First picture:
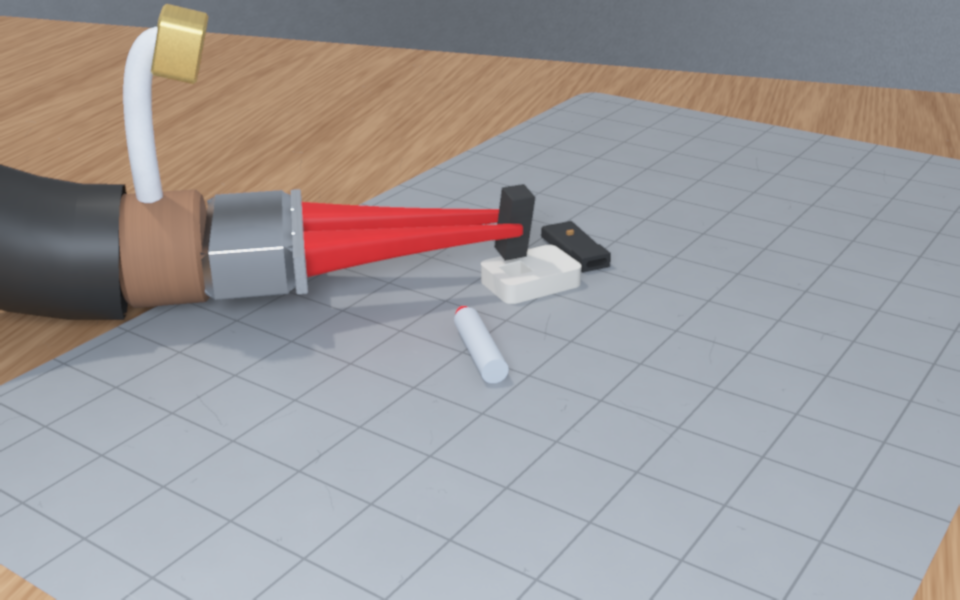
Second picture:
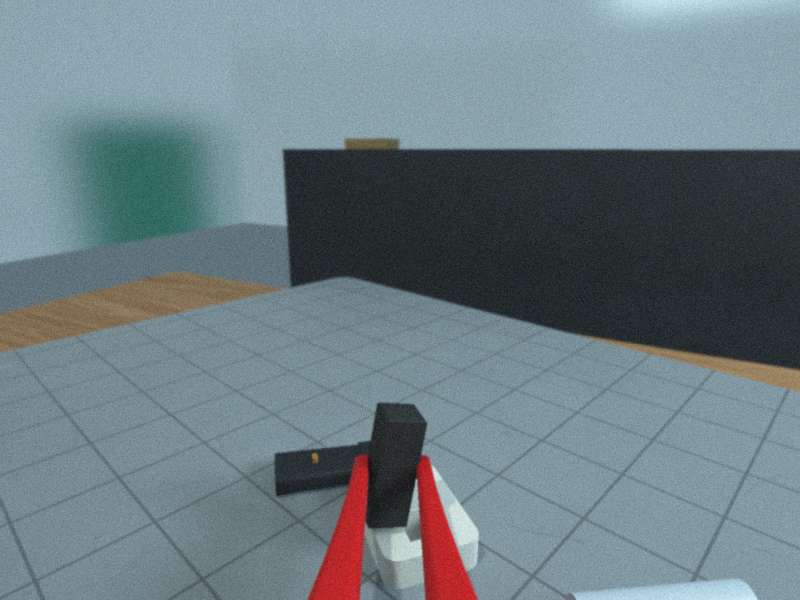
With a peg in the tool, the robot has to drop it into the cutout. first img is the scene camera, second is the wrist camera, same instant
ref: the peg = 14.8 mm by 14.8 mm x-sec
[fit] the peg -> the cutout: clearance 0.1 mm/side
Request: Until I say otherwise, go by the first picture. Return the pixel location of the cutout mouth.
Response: x=515, y=268
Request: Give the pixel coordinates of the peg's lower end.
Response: x=510, y=252
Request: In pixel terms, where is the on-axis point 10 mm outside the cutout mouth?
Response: x=515, y=253
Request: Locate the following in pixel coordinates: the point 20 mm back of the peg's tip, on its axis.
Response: x=514, y=224
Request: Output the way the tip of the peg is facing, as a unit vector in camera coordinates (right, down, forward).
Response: [-0.10, 0.80, 0.60]
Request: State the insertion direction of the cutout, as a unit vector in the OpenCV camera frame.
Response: [0.01, 0.88, 0.47]
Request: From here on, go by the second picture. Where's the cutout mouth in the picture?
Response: x=422, y=522
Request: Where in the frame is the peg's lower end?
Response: x=382, y=516
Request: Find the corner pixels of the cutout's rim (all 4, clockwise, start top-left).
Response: x=396, y=513, x=432, y=505, x=448, y=531, x=410, y=541
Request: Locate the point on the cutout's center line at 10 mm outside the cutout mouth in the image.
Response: x=422, y=500
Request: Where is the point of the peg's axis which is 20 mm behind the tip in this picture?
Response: x=391, y=468
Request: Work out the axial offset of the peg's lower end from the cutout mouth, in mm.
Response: 3 mm
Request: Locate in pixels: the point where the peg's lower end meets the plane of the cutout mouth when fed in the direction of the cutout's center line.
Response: x=382, y=523
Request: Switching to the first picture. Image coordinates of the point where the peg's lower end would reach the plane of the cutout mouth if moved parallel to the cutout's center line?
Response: x=510, y=257
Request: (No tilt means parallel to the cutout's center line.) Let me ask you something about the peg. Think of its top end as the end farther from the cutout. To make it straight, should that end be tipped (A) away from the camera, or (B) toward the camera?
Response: A
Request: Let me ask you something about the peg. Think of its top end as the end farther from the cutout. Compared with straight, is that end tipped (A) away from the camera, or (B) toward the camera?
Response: B
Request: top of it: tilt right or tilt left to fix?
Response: left
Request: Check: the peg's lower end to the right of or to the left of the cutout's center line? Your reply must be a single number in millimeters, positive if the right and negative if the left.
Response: -3
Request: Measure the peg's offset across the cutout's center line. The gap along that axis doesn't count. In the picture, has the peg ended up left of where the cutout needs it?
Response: Yes
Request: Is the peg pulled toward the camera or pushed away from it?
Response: pushed
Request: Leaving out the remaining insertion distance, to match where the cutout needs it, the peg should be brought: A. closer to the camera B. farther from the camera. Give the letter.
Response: A
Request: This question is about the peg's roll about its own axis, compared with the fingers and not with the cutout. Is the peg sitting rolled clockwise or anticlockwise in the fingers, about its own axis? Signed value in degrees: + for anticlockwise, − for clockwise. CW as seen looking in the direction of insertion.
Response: 16
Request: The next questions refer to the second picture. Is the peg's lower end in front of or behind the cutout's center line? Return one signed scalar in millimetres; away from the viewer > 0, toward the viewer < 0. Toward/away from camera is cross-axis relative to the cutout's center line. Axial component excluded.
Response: -1
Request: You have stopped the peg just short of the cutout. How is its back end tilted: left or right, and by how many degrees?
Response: Right, 10°
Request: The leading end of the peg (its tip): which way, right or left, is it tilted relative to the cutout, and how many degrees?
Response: Left, 10°
